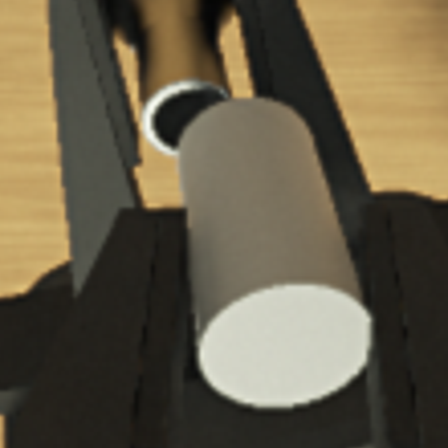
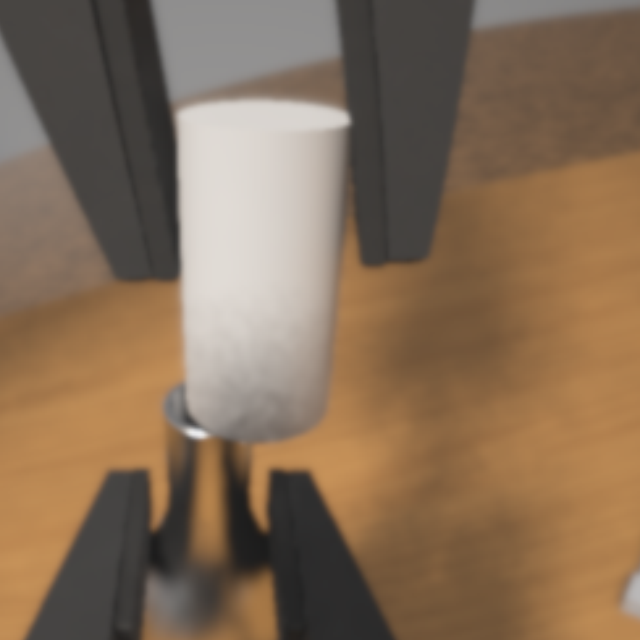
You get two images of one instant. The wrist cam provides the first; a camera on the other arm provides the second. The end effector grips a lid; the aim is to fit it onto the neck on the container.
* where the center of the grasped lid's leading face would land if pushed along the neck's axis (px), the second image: [256, 424]
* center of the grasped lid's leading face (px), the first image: [244, 154]
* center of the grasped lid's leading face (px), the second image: [258, 400]
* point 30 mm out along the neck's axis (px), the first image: [229, 336]
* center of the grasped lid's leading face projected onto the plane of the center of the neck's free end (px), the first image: [240, 136]

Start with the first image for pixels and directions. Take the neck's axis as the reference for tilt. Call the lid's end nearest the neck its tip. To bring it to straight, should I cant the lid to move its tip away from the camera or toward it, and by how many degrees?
Tip toward the camera, 3°
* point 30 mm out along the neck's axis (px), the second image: [211, 122]
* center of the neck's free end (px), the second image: [209, 403]
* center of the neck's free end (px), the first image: [189, 121]

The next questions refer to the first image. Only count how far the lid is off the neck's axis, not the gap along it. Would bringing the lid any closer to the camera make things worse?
No

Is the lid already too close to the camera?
No
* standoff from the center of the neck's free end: 3.1 mm
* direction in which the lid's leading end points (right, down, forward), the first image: [-0.15, -0.43, 0.89]

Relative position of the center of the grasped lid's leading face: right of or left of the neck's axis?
right

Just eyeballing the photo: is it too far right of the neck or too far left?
It's too far right.
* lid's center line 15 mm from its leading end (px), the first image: [264, 246]
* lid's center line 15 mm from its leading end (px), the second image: [262, 261]

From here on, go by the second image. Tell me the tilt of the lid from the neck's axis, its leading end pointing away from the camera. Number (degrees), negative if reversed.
-3

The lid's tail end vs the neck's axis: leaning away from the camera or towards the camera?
away

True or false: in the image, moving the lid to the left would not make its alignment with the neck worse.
True
